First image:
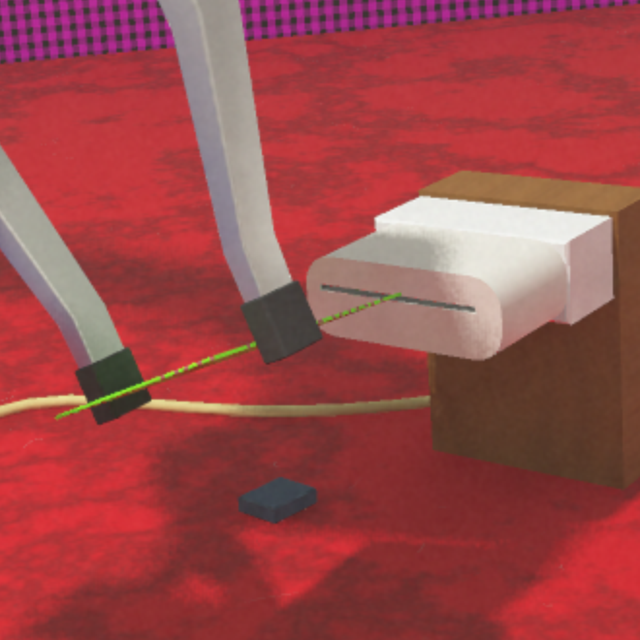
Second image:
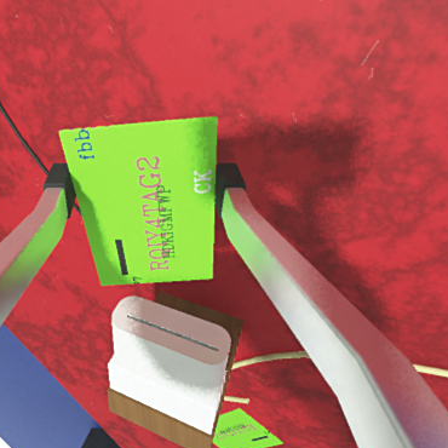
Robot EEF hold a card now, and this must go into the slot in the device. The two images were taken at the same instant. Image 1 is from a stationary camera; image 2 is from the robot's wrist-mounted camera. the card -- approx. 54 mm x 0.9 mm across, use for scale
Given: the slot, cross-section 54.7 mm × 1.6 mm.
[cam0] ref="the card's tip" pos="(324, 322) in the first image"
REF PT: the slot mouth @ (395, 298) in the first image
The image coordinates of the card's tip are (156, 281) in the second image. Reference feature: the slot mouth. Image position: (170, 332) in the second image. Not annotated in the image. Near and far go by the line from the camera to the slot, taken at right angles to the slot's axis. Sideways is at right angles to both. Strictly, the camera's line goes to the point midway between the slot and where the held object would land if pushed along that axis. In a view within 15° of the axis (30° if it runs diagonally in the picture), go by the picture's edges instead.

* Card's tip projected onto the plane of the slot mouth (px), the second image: (154, 338)
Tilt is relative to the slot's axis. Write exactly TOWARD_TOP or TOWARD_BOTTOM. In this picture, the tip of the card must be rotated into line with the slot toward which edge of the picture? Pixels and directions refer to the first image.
TOWARD_TOP
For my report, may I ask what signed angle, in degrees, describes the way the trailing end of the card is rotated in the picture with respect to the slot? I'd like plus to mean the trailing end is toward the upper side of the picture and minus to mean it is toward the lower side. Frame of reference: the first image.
+5°
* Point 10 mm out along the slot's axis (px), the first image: (376, 308)
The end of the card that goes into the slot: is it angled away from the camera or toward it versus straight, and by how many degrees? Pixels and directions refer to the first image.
Away from the camera, 6°
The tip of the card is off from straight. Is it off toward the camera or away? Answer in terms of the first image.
away
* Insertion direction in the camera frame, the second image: [0.00, 0.83, 0.55]
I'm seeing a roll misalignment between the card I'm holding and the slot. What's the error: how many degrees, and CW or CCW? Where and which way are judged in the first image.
24° CCW
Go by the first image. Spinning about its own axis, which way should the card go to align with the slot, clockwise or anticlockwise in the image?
It should go clockwise.
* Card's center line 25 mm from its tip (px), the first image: (273, 339)
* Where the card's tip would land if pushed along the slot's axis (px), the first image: (412, 276)
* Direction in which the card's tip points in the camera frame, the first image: [0.59, -0.16, 0.79]
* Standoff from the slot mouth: 45.3 mm
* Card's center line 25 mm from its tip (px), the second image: (152, 246)
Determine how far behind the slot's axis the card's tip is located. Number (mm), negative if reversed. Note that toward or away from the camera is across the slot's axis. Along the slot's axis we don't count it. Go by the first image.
-9.4
